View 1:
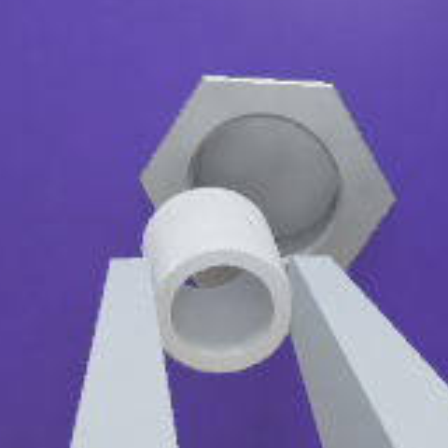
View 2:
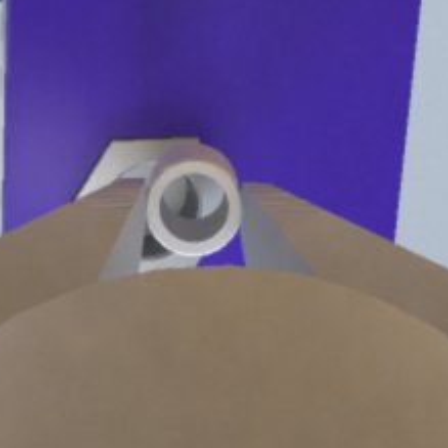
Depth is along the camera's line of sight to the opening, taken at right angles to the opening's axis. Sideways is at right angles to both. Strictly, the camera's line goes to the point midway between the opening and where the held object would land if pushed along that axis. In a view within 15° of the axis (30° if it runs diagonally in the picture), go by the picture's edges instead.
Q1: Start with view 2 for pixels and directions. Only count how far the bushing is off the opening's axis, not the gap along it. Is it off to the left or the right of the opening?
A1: right
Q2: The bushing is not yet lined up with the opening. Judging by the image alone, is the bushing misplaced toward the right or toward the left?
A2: Toward the right
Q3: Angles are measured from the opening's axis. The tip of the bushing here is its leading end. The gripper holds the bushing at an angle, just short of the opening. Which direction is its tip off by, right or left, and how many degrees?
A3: Right, 8 degrees
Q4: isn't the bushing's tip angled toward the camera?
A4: no
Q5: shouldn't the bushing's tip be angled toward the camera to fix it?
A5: yes
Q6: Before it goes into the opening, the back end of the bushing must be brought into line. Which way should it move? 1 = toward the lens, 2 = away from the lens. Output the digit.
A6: 2
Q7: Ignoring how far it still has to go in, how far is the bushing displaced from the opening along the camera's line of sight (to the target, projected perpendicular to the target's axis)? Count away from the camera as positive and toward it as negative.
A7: -3.0 mm
